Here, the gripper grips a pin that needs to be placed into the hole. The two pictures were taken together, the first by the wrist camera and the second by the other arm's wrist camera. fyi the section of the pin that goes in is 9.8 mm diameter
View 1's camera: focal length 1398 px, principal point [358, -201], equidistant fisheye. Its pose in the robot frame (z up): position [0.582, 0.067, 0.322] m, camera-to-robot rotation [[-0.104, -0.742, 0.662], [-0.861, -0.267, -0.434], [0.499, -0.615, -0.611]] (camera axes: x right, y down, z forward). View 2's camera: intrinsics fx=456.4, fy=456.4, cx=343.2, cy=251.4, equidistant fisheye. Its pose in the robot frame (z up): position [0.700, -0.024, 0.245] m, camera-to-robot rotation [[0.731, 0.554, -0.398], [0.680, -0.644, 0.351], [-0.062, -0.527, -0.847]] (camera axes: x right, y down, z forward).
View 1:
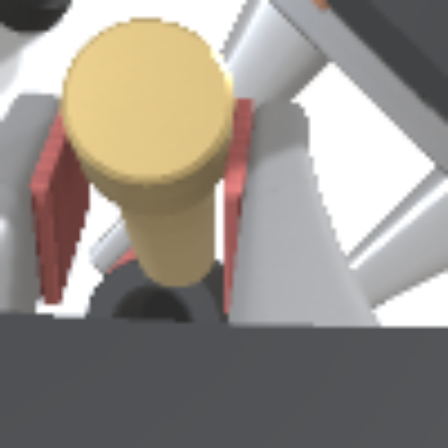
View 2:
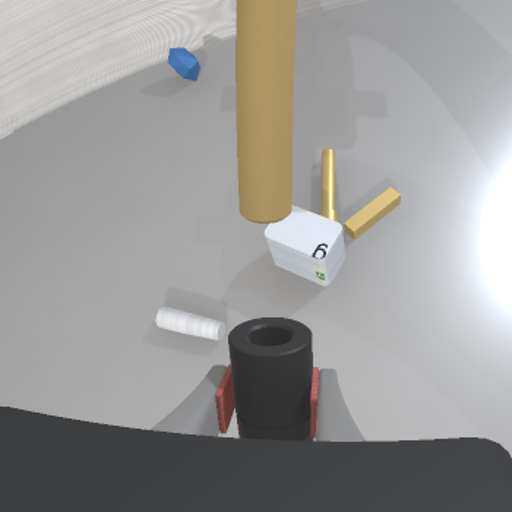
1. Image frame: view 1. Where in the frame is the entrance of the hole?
[152, 326]

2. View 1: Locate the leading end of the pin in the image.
[176, 248]

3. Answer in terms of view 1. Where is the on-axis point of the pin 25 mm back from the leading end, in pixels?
[168, 211]

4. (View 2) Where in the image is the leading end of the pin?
[265, 214]

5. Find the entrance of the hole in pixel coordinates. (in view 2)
[270, 334]

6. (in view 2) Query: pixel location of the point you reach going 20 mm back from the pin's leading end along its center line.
[264, 108]

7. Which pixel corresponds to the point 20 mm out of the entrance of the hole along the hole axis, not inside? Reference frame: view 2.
[266, 254]

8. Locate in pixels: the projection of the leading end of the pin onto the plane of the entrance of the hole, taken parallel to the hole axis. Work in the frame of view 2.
[271, 365]

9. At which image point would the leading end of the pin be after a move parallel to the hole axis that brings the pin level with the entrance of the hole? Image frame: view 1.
[214, 246]

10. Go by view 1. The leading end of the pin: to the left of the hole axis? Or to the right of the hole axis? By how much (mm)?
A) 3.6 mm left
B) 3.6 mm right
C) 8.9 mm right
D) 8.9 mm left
C

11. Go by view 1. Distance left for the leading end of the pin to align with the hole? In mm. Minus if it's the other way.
8.9

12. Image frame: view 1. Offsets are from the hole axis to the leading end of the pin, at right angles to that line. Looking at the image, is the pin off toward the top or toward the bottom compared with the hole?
It's off toward the top of the image.

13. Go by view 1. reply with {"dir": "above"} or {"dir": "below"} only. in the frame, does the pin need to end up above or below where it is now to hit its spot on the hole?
{"dir": "below"}

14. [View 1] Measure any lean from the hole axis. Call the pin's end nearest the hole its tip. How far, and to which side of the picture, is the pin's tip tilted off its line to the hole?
8° to the left

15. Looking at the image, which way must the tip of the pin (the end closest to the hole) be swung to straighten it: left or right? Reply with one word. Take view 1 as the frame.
right

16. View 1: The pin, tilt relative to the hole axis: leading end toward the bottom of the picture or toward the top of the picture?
Down

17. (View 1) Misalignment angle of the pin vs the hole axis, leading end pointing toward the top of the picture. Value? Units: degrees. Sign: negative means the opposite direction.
-10
